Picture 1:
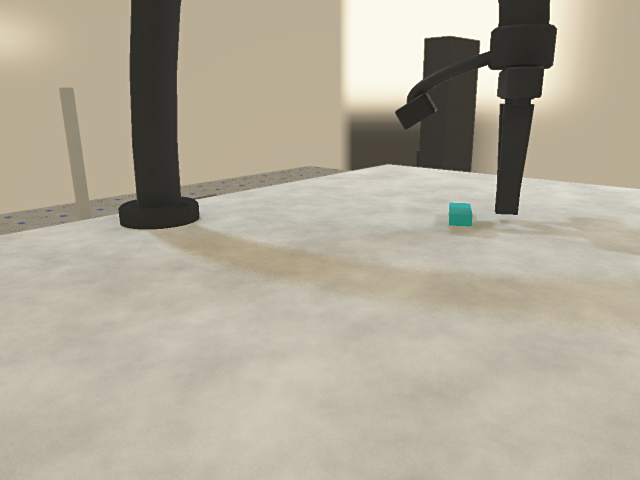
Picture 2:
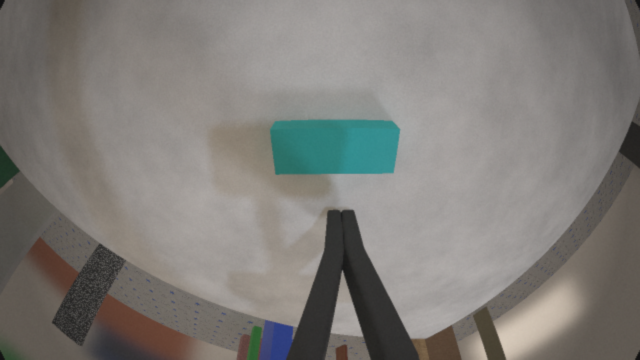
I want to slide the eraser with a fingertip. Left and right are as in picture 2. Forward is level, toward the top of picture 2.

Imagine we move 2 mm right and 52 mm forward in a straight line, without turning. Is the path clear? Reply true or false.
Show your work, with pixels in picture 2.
Path of the gripper's tip: (340, 224) to (349, 146)
Height above the table: 9 mm to 9 mm
After 27 mm, a finger hits the eraser at (341, 169).
Answer: false
